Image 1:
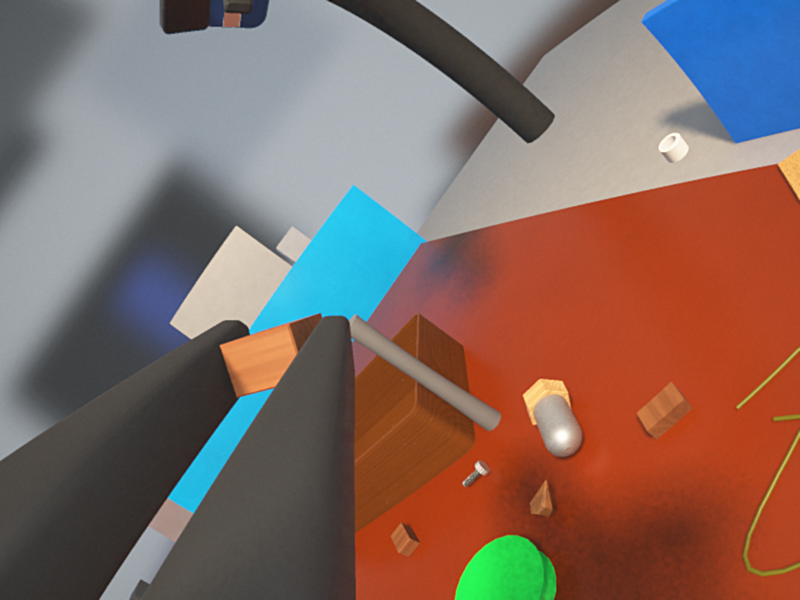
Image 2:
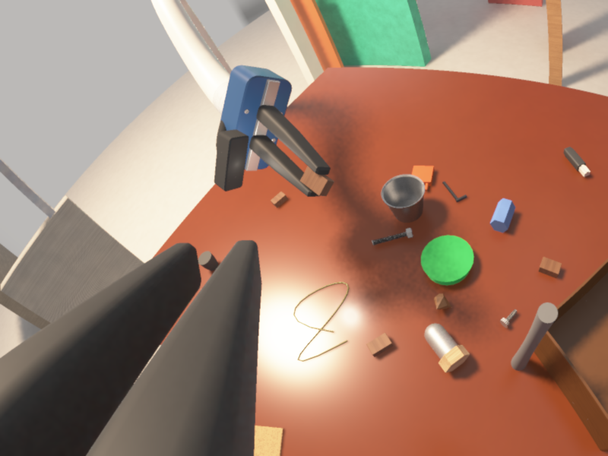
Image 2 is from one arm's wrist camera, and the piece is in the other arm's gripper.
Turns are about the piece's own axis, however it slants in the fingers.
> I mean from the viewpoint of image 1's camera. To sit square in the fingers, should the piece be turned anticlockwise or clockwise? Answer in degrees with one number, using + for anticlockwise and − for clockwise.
-14
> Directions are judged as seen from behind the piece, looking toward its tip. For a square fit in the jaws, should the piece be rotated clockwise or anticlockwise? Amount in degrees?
clockwise, 14 degrees
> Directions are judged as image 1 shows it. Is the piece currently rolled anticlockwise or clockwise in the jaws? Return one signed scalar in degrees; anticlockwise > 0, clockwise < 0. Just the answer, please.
14
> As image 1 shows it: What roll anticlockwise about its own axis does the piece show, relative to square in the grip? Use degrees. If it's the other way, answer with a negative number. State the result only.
14
